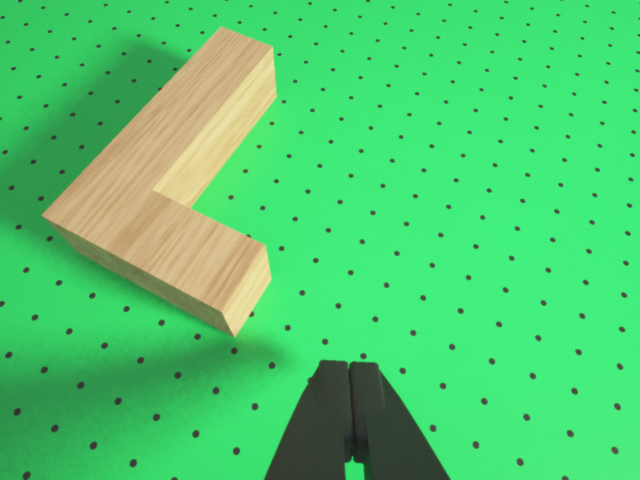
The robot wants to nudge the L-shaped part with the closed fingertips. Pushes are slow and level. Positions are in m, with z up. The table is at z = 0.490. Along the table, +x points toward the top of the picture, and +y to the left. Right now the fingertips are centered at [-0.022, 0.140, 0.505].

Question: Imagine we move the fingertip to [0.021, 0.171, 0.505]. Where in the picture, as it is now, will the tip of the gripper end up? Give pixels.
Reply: [245, 233]

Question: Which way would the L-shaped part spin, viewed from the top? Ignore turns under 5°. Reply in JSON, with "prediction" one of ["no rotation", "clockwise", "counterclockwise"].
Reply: {"prediction": "no rotation"}
